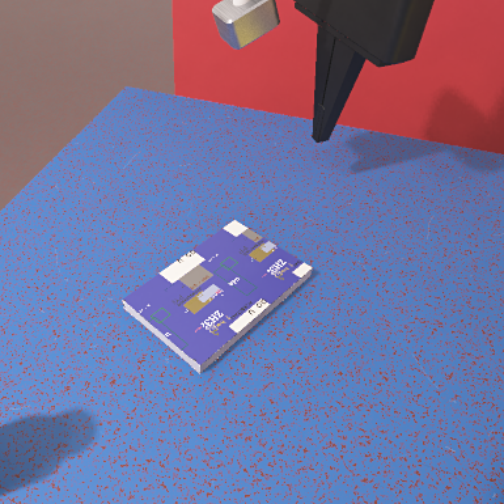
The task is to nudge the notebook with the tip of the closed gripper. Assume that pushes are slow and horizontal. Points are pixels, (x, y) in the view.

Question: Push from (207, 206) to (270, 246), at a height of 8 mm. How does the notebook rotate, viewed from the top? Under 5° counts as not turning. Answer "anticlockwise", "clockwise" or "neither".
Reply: clockwise
